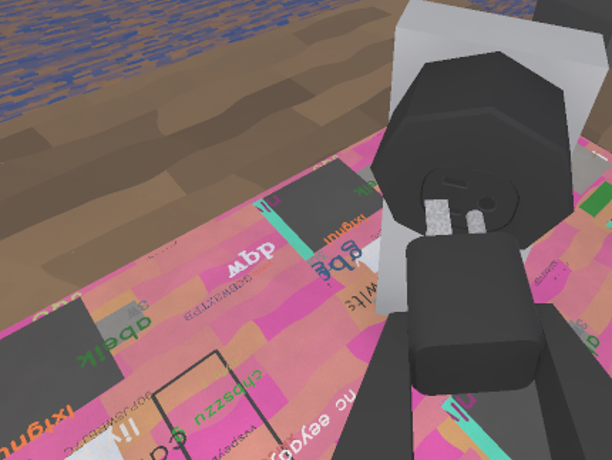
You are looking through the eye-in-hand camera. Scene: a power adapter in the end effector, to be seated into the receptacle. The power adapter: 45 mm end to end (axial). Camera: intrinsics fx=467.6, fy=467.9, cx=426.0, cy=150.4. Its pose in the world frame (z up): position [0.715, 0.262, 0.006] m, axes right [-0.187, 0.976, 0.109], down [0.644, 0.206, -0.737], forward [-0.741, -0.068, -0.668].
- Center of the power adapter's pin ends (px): (453, 215)
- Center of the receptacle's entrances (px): (468, 200)
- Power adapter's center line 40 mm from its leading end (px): (472, 345)
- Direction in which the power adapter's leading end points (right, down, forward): [-0.06, -0.61, 0.79]
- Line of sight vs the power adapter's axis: 46 degrees
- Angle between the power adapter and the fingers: 0 degrees
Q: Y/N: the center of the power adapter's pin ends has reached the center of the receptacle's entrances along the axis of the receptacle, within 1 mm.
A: No
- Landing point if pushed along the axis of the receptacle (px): (458, 189)
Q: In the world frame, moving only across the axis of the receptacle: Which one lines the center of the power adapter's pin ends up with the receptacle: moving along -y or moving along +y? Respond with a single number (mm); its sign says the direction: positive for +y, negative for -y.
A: 3.6
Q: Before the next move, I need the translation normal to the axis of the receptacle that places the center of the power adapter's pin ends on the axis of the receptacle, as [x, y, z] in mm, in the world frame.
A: [0.0, 3.6, -3.9]
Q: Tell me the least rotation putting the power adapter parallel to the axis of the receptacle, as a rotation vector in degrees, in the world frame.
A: [0, 5, -14]
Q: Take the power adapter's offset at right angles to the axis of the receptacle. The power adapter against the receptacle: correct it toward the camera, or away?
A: away
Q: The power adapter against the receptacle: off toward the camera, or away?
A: toward the camera
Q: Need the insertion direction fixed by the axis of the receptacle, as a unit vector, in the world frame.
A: [-1.00, 0.00, 0.00]
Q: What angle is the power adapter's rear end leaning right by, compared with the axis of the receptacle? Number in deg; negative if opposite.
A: 14
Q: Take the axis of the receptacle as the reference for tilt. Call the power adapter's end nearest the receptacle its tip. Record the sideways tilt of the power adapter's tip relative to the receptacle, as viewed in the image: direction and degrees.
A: Left, 14°
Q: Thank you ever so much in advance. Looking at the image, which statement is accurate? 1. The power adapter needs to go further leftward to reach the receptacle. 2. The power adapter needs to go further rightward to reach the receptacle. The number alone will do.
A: 2
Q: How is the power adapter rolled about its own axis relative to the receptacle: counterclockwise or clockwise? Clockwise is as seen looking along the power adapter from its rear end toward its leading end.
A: Counterclockwise
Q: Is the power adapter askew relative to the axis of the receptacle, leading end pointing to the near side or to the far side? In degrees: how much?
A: Far side, 5 degrees
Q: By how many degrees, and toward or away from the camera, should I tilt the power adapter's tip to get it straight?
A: 5 degrees, toward the camera.
